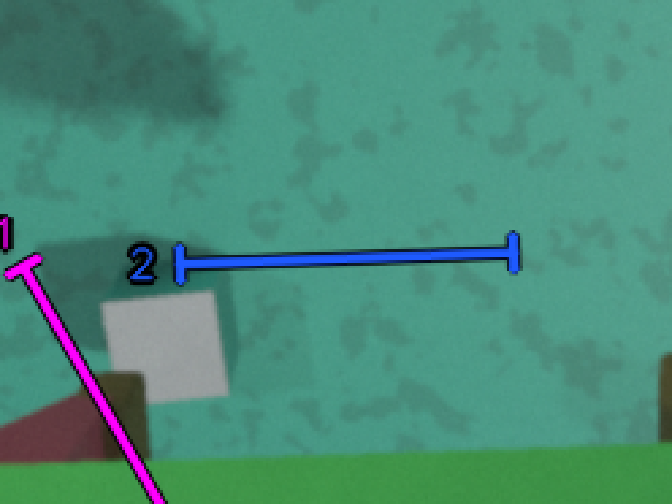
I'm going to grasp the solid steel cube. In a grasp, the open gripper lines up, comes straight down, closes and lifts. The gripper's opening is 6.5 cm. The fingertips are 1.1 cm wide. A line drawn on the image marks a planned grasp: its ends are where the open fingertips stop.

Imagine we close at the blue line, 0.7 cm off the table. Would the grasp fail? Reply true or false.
true
